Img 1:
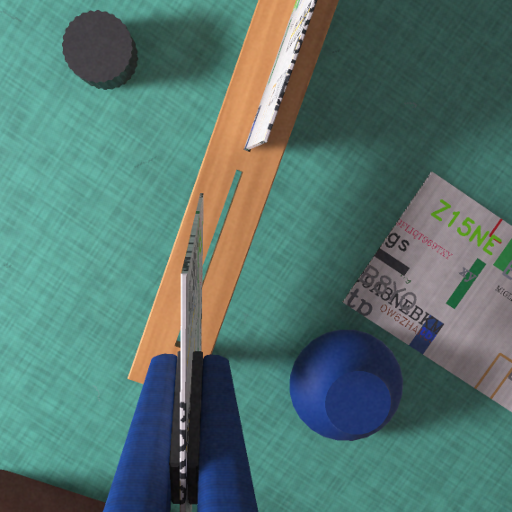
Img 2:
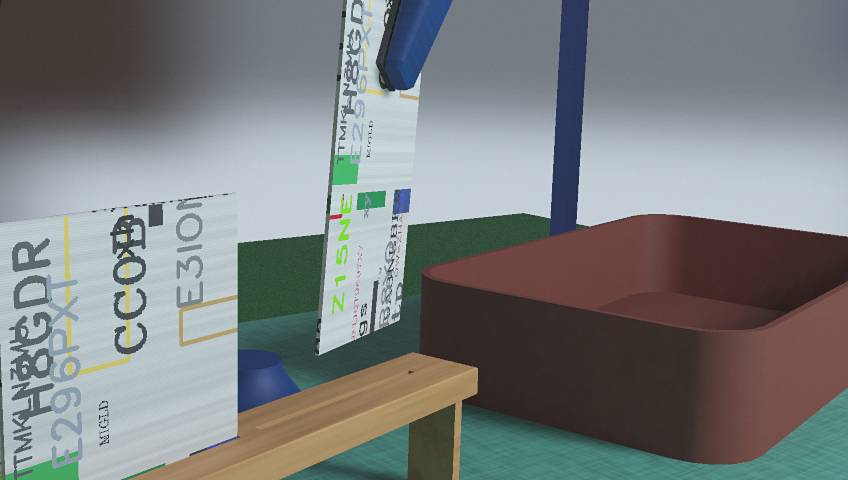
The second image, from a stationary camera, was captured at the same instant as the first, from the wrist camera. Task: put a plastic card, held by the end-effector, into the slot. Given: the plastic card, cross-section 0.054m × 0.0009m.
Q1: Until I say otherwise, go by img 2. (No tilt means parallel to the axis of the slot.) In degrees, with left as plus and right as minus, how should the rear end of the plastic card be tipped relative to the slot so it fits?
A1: +3°
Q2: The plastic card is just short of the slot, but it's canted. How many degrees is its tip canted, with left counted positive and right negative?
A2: +3°
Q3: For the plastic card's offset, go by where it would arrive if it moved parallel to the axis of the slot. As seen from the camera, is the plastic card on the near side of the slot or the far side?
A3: far
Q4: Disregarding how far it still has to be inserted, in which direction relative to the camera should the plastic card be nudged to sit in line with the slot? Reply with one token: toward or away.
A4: toward
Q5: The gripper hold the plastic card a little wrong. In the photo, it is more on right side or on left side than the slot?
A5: Right side
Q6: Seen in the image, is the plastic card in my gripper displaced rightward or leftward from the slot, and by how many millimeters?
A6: Rightward, 4 mm
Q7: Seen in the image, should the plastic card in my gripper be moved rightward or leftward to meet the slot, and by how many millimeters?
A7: Leftward, 4 mm
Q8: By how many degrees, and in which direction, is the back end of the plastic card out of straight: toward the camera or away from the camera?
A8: 4°, away from the camera
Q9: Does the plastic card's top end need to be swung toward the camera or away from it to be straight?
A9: The top end needs to be swung toward the camera.
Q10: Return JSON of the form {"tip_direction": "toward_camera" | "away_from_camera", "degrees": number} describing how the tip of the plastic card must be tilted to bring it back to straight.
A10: {"tip_direction": "away_from_camera", "degrees": 4}
